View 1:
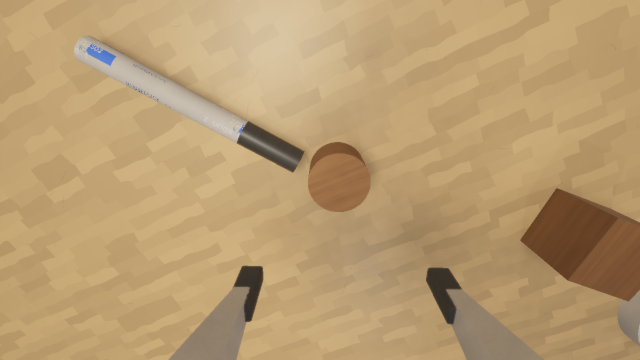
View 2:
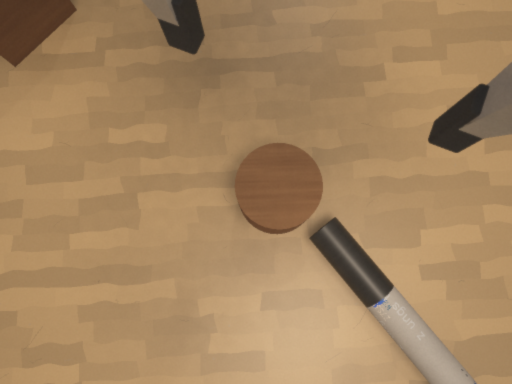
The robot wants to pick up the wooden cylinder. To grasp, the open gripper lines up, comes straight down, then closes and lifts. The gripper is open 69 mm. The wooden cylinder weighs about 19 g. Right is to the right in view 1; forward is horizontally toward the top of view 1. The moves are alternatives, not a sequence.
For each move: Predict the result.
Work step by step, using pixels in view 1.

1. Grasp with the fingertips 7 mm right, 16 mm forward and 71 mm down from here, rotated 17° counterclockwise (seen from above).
Open fingertips: (296, 194) and (401, 165)
Their height above the table: 18 mm
Way in: clear.
The fingers overlap it by 12 mm from their tips.
Width at the pads: 37 mm
Once gripped, the pads press on it about 5° from head-on.
Weight: about 19 g
Center of mass: (338, 175), 4 mm horizontally from the middle of where it's gripped
The pads can hold that.
Answer: It's held firmly, and lifts cleanly.

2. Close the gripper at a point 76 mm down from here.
Open fingertips: (285, 200) and (388, 200)
Their height above the table: 13 mm
Way in: clear.
The fingers overlap it by 16 mm from their tips.
They only catch its edge, so the first finger pushes it aside.
Answer: A finger catches its edge, and pushes it aside.
